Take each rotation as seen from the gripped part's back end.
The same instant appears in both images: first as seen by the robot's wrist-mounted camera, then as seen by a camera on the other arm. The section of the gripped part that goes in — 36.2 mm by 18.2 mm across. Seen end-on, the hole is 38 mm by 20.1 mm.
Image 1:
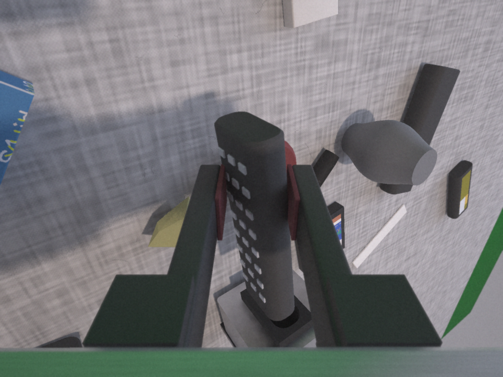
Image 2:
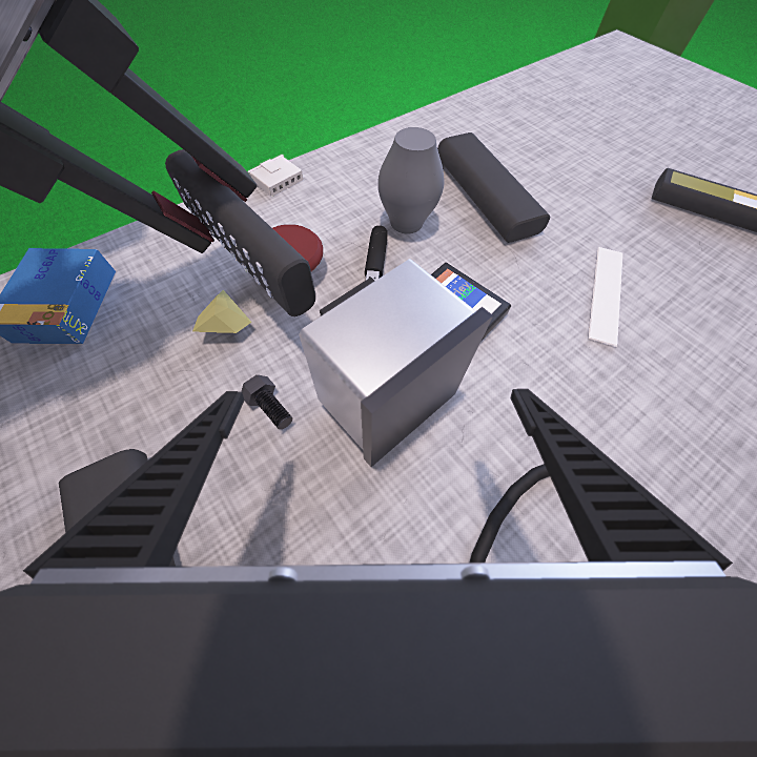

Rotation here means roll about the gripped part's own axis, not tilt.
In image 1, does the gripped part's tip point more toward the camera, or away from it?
away

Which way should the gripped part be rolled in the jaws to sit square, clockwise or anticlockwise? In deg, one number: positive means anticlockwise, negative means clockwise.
-32

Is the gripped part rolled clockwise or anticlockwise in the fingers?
anticlockwise
